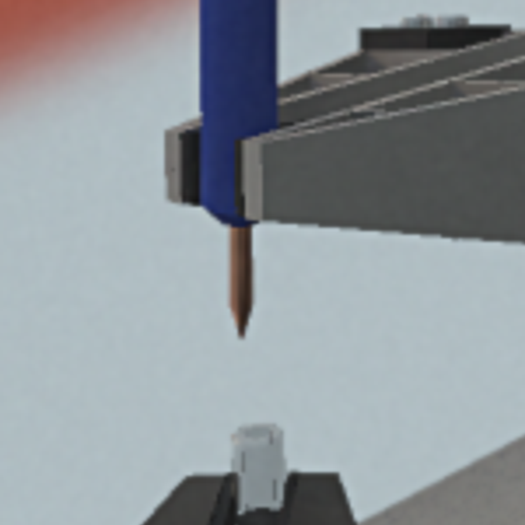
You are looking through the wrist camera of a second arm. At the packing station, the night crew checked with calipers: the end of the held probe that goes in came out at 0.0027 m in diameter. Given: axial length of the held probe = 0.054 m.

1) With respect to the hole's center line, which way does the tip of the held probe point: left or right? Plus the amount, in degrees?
Left, 1°
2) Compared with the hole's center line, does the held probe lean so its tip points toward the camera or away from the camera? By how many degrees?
Away, 2°
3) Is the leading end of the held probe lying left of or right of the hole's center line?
Left
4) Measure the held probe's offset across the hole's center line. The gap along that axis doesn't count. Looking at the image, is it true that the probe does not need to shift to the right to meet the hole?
No
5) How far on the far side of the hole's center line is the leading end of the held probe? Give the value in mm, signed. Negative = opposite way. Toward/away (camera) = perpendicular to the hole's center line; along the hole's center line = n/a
0.4
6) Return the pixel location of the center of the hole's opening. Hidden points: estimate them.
(257, 432)
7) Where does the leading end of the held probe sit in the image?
(241, 338)
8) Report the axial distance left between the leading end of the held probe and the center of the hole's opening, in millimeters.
11.4 mm
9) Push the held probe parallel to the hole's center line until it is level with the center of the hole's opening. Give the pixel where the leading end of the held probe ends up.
(244, 431)
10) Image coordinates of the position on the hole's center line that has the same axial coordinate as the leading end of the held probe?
(254, 339)
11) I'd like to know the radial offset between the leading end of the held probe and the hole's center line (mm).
1.5 mm
